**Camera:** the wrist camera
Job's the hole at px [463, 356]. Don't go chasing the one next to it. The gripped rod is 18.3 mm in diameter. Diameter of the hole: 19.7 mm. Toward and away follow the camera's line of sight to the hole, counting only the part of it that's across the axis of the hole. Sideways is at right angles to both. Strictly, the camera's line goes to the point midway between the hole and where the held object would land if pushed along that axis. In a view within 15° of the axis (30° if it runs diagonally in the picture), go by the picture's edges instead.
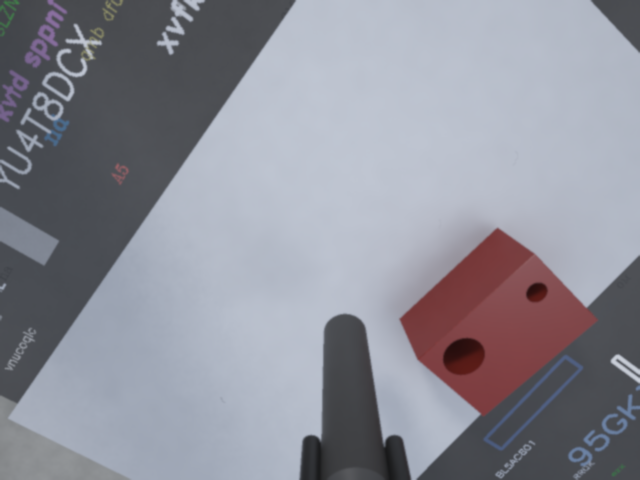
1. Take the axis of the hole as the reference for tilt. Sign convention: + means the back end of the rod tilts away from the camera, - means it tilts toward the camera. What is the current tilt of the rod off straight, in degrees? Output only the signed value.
-2

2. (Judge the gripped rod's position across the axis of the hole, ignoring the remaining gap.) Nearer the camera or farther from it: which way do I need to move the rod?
Farther from it.

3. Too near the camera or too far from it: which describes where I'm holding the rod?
Too near the camera.

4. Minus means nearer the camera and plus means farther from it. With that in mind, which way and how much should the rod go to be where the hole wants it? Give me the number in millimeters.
+38.3 mm

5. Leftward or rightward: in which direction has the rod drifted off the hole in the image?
Leftward

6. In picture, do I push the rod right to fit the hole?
Yes

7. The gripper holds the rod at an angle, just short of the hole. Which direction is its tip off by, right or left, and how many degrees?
Right, 4 degrees
